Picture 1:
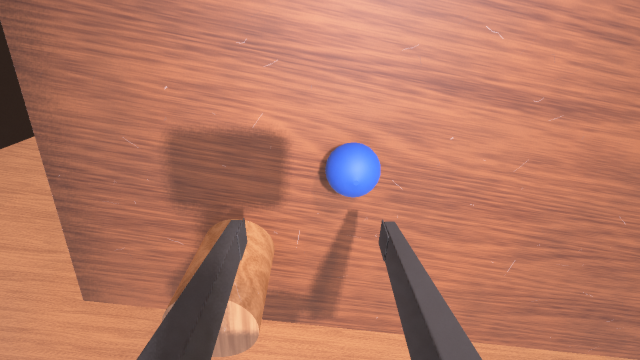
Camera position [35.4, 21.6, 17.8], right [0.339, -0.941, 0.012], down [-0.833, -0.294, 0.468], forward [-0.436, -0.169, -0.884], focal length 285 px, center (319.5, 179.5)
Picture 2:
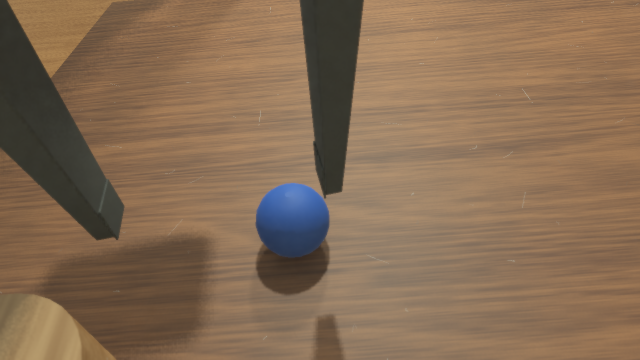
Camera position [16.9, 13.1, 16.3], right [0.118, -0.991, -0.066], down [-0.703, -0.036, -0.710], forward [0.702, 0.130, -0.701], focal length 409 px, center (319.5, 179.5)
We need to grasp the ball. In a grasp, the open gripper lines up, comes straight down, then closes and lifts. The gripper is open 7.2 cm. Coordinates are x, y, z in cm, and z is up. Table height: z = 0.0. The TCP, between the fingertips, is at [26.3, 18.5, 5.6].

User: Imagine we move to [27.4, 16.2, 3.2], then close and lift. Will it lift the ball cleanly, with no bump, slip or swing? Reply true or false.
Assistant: false

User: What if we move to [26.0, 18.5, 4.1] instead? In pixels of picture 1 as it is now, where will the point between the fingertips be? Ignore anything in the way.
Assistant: [312, 218]

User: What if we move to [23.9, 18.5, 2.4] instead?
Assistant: [301, 228]

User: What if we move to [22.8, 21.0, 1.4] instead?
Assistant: [263, 221]

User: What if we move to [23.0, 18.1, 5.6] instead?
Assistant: [302, 274]
